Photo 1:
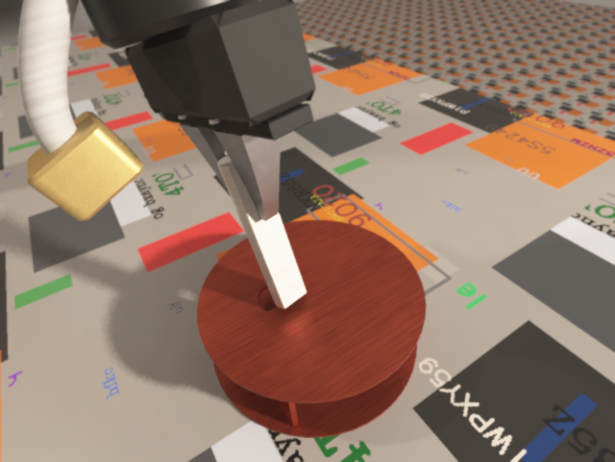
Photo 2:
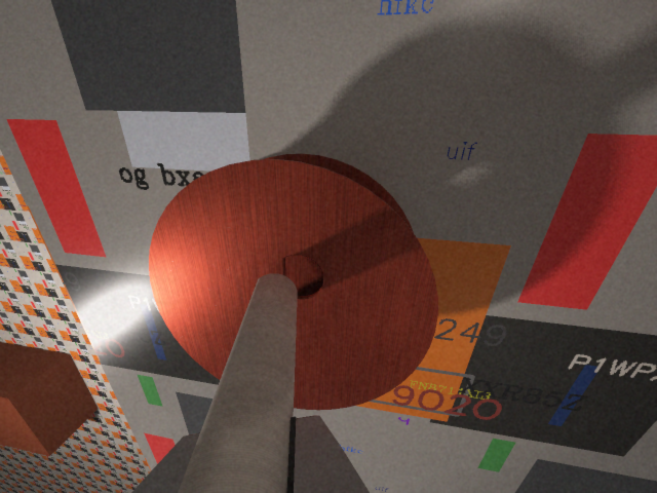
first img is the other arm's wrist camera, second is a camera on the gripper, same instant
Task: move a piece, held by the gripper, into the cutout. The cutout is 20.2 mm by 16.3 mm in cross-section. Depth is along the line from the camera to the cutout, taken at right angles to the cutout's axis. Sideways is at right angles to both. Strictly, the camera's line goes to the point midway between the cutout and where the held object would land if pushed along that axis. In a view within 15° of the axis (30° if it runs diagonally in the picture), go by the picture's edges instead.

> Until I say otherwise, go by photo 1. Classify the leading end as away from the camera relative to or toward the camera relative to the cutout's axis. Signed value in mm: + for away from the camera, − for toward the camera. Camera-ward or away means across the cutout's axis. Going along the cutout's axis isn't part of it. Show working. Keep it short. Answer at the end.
Photo 1: leading end at [290, 296], cutout at [274, 297]
Photo 2: leading end at [274, 294], cutout at [299, 277]
Let g be the gap along the axis, d the offset away from photo 1's camera, and s the offset to the right in photo 1
s ≈ 8.7 mm
In photo 1 it looks -1.4 mm out along the axis: 0.65 g + 0.76 d - 0.02 s = -1.4
In photo 2 it looks -6.0 mm across the axis (right is positive): 1.0 d + 0.01 s = -6.0
Solving: g = 5.2 mm, d = -6.1 mm
Answer: -6.1

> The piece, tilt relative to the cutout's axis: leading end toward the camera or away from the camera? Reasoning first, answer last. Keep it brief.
If it were straight, the piece would be seen about 40° from end-on
It's seen about 51° from end-on
Its back end leans 51 - 40 = 11° away from the camera, so its leading end points toward the camera
Answer: Toward

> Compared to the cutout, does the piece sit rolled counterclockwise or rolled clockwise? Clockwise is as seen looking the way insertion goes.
Counterclockwise

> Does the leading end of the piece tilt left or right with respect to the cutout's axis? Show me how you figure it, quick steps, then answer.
Leading end at [290, 296]
30 mm back along its center line: [273, 253]
If it were straight, that would be at [285, 257]
The difference has a component of 10.2 px left
At about 1.98 px/mm, that's 10.2 / 1.98 = 5.2 mm
Its back end leans asin(5.2 / 30) = 10° that way, so its leading end points right
Answer: Right
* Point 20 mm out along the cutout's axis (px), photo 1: [270, 273]
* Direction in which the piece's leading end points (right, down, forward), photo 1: [0.26, 0.82, 0.50]
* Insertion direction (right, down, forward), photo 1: [0.06, 0.76, 0.65]
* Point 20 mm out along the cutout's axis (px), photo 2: [284, 308]
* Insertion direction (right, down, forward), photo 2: [0.16, -0.39, 0.91]
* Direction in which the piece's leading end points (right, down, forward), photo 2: [-0.09, -0.32, 0.94]
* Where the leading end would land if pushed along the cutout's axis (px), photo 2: [278, 287]
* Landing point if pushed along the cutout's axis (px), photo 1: [291, 302]

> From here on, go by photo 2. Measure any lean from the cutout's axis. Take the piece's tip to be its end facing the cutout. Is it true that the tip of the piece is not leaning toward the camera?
Yes

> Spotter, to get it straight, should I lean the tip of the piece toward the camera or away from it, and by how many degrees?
Toward the camera, 11°
